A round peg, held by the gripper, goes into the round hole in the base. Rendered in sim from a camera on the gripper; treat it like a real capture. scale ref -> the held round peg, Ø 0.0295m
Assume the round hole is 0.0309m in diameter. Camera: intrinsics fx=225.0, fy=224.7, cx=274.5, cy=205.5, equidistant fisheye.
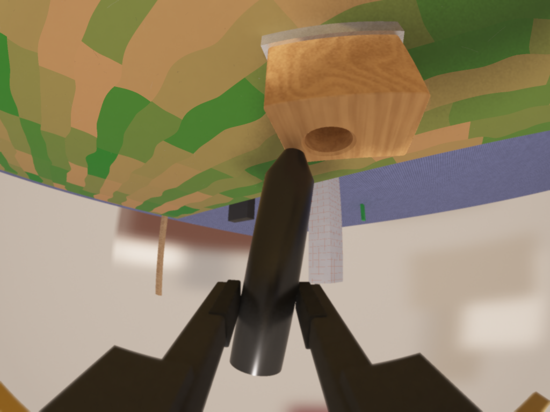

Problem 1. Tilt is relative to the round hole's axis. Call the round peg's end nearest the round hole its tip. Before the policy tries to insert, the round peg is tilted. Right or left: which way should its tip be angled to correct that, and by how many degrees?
Left, 9 degrees
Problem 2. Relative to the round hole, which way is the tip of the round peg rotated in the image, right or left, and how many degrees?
Right, 9 degrees
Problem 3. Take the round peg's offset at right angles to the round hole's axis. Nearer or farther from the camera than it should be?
farther
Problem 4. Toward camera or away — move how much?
2.2 mm toward the camera.
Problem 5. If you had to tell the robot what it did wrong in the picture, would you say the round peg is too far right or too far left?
I'd say it's too far left.
